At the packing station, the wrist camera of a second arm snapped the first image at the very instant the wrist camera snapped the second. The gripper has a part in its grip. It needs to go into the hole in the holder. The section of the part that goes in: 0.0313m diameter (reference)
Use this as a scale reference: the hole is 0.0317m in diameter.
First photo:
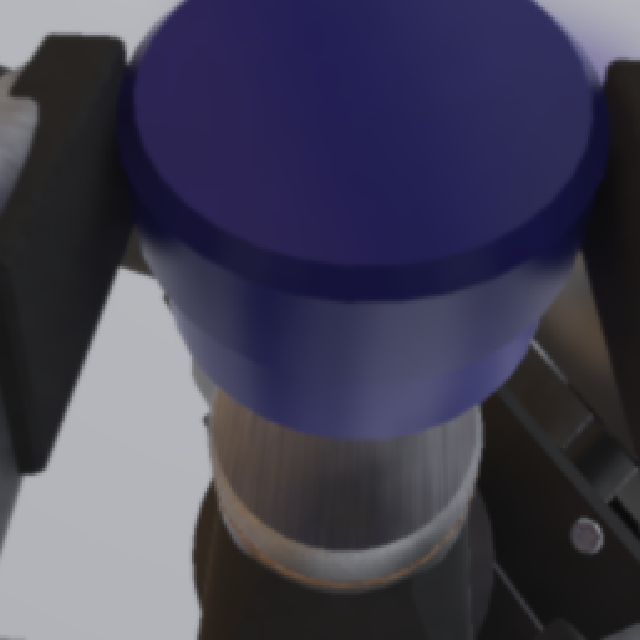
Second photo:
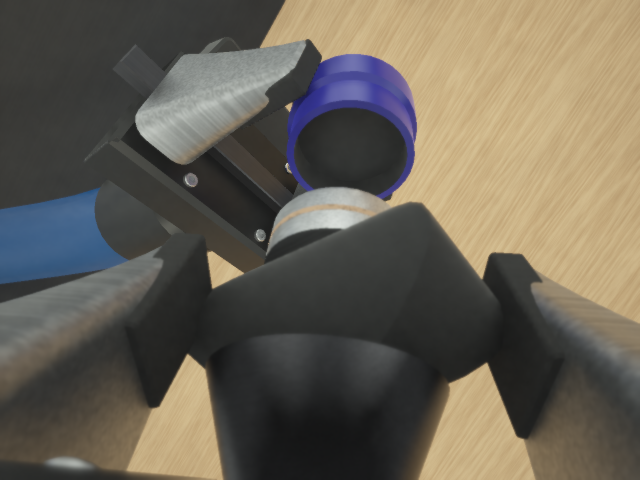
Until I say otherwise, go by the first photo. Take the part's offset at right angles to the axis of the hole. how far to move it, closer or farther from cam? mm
farther, 2.0 mm

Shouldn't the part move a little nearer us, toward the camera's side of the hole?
No

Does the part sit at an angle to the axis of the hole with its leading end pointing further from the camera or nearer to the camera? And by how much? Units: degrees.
further, 1 deg
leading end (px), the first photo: (344, 411)
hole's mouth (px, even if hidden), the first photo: (355, 256)
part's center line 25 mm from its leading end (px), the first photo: (343, 505)
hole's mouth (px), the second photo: (349, 159)
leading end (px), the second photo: (339, 234)
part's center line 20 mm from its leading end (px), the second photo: (332, 308)
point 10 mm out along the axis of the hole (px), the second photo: (348, 182)
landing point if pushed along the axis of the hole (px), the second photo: (344, 163)
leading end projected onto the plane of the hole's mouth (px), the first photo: (348, 274)

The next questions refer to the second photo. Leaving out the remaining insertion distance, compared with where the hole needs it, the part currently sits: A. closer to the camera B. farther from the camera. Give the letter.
B

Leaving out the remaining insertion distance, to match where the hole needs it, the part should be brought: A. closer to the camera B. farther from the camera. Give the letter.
A
